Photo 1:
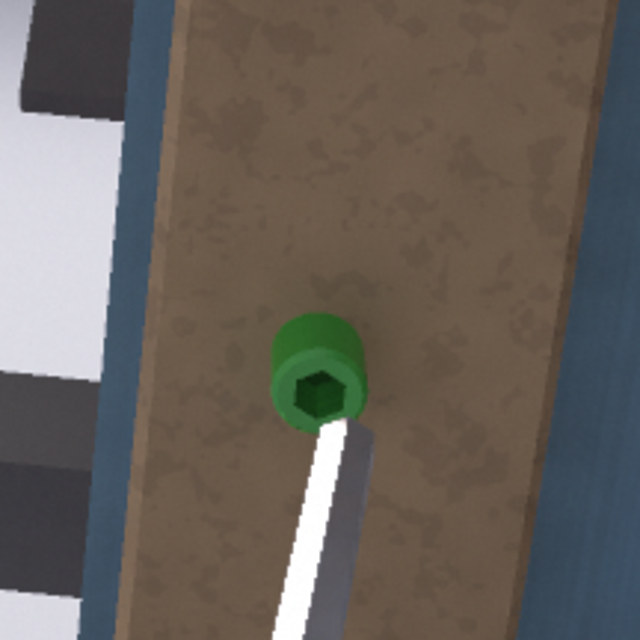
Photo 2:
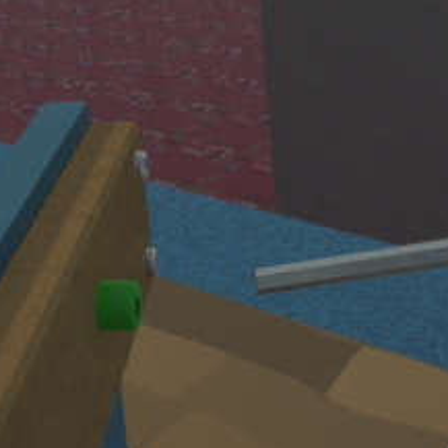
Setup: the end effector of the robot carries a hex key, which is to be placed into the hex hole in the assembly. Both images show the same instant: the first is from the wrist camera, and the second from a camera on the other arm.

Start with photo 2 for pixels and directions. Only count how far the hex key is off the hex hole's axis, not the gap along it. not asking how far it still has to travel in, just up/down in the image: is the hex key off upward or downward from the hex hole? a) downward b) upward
b
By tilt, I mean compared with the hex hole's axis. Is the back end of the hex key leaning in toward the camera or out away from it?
toward
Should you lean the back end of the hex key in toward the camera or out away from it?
away
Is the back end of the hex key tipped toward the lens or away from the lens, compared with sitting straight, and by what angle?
Toward the lens, 4°
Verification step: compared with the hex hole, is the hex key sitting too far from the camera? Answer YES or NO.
YES
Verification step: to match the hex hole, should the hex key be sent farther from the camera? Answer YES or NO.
NO
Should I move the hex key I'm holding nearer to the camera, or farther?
I should move it nearer.
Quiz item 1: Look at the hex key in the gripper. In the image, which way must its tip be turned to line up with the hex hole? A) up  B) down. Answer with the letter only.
A
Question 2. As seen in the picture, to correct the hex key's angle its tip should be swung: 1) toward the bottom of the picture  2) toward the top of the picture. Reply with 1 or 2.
2
